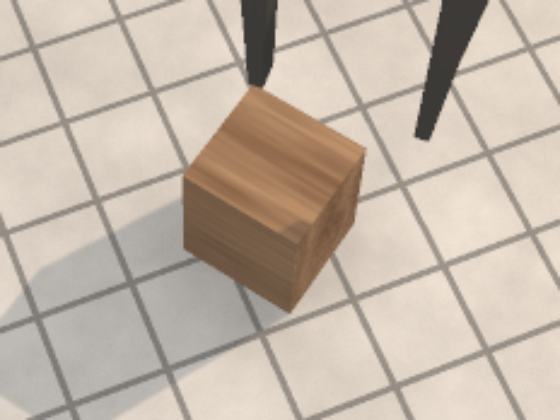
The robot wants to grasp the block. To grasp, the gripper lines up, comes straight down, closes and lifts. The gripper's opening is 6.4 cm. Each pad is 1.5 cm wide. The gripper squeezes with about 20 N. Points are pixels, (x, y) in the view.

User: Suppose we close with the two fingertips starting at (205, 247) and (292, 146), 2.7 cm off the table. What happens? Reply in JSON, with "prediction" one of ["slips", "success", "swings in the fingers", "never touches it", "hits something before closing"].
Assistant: {"prediction": "success"}
